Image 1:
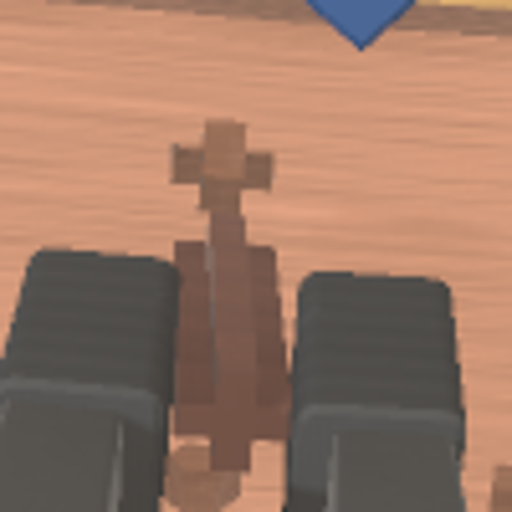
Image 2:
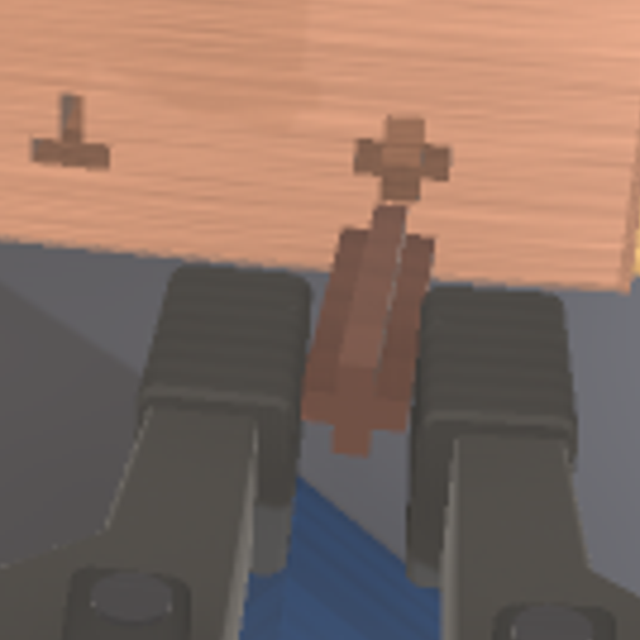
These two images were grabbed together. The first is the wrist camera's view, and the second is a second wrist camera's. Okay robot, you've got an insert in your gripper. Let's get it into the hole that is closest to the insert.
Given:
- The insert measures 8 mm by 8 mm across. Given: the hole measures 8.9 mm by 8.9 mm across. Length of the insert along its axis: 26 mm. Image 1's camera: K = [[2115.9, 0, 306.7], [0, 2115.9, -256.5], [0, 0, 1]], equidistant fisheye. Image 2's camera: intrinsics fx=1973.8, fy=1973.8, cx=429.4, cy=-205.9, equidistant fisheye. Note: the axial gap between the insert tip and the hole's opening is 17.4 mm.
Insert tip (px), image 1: (223, 258)
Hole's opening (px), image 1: (222, 167)
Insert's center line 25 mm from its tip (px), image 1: (233, 416)
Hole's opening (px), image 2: (402, 160)
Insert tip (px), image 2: (388, 245)
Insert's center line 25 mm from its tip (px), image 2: (354, 404)
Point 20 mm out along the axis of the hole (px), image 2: (397, 265)
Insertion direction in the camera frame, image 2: [0.01, -0.27, 0.96]
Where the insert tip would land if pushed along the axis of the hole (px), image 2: (393, 155)
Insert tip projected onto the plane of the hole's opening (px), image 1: (231, 172)
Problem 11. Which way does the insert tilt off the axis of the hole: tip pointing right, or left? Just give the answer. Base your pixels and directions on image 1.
Left
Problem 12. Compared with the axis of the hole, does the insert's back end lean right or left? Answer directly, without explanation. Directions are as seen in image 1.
Right
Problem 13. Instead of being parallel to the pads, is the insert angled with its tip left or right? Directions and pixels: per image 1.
Left
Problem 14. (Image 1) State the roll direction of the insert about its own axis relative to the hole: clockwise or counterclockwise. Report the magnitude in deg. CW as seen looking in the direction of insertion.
0°
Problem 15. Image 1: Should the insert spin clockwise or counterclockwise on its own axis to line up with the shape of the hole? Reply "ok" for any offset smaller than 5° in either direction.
ok
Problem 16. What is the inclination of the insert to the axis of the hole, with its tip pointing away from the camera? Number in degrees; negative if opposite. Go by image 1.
0
